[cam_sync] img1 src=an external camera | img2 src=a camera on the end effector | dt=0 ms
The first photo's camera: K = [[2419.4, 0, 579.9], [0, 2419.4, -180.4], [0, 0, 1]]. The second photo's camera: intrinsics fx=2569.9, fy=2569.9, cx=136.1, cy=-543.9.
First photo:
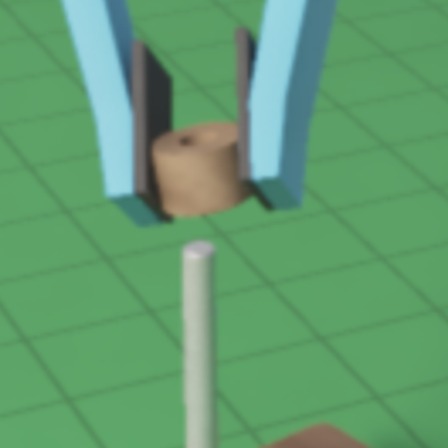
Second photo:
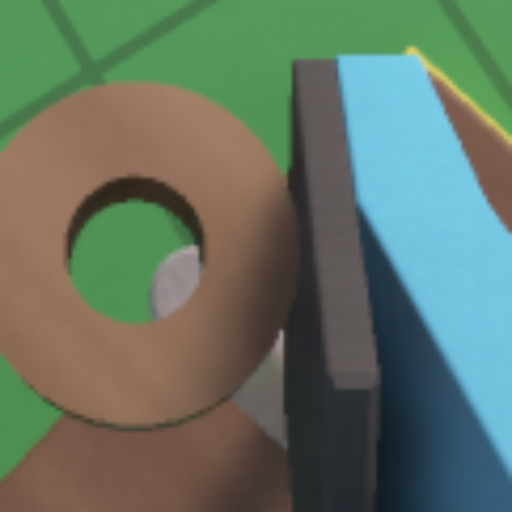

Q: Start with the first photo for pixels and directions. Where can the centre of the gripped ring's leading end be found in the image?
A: (209, 199)
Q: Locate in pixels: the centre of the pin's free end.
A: (199, 247)
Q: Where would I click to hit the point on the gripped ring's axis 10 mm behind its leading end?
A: (200, 149)
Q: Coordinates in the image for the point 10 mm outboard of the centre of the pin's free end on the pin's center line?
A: (198, 200)
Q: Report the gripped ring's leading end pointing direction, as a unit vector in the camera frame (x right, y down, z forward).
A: [0.14, 0.97, 0.20]
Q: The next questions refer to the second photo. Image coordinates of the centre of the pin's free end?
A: (197, 296)
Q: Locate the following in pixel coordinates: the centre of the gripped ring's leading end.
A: (135, 268)
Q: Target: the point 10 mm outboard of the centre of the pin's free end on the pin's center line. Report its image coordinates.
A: (172, 269)
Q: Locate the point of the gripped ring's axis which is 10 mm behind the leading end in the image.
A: (135, 253)
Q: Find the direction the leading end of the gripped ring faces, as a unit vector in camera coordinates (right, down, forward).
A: [0.00, 0.38, 0.93]
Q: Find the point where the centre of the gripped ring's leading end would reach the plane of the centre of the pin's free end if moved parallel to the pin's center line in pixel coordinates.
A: (162, 296)
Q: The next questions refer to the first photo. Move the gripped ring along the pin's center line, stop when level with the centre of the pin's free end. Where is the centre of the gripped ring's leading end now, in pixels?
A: (210, 248)
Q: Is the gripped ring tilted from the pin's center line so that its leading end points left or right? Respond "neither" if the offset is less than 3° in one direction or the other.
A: Right
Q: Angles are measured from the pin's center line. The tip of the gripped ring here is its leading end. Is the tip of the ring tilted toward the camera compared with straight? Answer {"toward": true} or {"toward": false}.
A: {"toward": true}
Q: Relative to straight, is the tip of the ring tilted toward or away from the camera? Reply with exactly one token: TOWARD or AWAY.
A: TOWARD
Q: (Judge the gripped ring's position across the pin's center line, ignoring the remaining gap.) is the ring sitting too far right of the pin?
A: yes
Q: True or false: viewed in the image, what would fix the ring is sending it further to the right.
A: False
